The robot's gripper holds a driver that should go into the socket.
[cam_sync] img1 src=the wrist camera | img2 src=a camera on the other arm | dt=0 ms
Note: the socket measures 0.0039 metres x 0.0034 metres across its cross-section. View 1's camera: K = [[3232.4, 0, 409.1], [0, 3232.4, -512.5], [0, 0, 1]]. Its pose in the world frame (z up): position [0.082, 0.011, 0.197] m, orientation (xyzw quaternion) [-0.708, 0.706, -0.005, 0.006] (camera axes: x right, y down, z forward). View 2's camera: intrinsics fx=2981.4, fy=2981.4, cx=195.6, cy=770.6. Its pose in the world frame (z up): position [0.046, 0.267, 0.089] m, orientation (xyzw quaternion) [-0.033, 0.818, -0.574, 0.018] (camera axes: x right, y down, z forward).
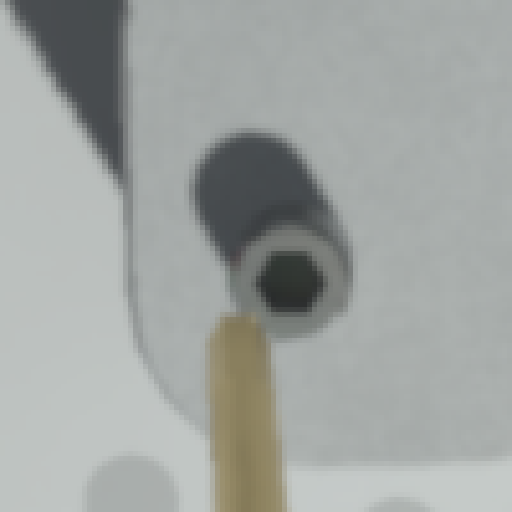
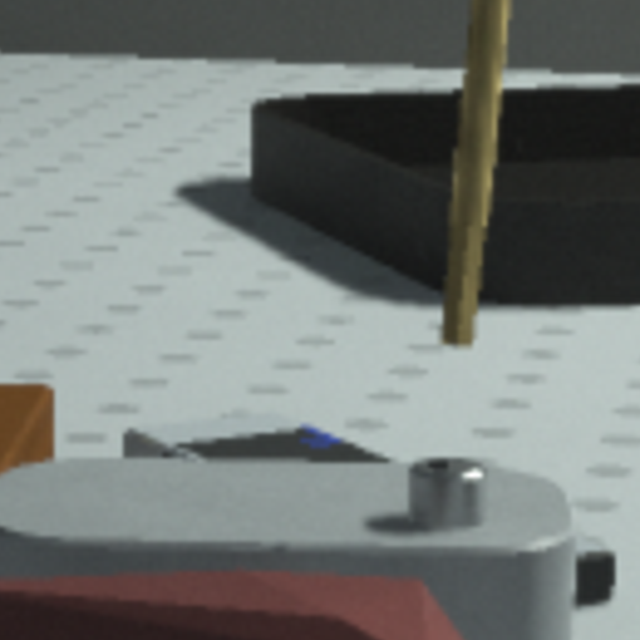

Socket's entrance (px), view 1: (290, 283)
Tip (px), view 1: (237, 340)
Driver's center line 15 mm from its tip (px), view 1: (245, 444)
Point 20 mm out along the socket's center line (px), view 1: (273, 382)
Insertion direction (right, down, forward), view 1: [0.00, 0.02, 1.00]
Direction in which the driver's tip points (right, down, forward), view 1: [-0.08, -0.05, 1.00]
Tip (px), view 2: (456, 344)
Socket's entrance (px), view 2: (447, 465)
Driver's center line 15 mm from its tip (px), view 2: (474, 162)
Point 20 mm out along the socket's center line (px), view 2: (456, 231)
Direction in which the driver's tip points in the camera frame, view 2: [-0.08, 0.96, 0.27]
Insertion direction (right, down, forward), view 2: [-0.01, 0.94, 0.34]
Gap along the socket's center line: 10.9 mm
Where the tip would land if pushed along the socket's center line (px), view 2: (451, 471)
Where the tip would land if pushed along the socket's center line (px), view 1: (249, 289)

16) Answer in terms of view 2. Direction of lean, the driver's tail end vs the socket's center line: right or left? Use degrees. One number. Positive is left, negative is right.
-3.5

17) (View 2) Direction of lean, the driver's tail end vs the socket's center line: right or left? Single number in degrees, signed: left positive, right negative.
-3.5

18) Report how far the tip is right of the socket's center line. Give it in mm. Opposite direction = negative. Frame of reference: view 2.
0.3

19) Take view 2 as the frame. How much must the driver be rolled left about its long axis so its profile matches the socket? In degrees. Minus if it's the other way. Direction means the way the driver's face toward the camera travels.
-1.5

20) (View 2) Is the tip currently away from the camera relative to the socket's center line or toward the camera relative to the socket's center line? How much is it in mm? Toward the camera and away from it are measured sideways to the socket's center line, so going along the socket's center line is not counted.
2.2 mm toward

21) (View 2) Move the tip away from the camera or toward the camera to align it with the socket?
Away

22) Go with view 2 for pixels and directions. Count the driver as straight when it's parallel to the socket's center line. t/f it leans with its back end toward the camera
false

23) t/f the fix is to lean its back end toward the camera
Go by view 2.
true

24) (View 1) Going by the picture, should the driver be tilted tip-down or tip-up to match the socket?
tip-down

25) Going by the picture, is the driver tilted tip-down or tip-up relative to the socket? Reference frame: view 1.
tip-up

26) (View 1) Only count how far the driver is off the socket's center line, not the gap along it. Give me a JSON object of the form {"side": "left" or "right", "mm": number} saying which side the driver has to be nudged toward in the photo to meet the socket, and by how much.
{"side": "right", "mm": 2.2}
